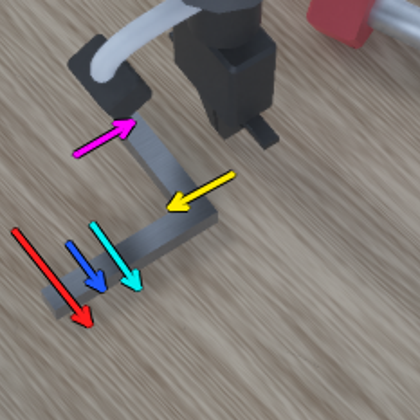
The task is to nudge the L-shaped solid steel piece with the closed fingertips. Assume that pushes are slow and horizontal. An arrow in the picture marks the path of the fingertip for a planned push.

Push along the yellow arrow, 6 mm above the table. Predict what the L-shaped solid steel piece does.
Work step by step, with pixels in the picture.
The push goes from (232, 174) to (170, 207).
In the picture, it goes mostly left.
The center of mass is at (141, 219).
The push's line passes through the center of mass.
Pushing left, through the center of mass, slides it with almost no turn.
Answer: It slides along with almost no turn.
